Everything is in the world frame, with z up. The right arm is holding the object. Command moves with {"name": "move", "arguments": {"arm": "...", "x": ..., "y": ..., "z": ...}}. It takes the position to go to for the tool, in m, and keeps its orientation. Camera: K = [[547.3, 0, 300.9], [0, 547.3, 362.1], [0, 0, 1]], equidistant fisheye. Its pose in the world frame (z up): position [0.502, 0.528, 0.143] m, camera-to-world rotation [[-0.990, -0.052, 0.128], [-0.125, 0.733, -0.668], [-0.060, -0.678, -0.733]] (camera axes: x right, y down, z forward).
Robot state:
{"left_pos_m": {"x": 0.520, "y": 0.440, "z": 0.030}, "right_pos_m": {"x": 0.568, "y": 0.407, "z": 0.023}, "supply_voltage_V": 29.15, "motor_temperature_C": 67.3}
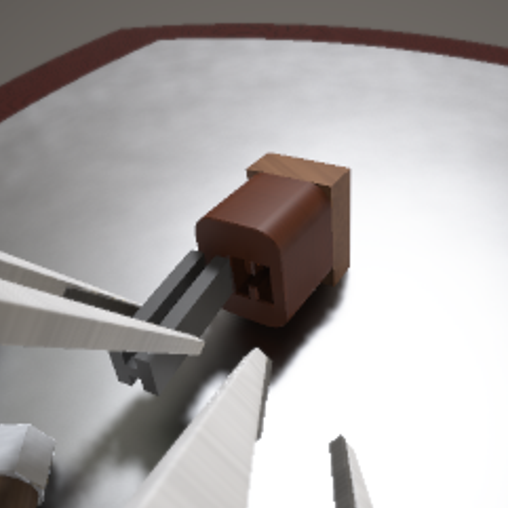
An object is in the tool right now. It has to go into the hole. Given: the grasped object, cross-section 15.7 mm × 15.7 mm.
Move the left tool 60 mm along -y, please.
{"name": "move", "arguments": {"arm": "left", "x": 0.520, "y": 0.380, "z": 0.030}}
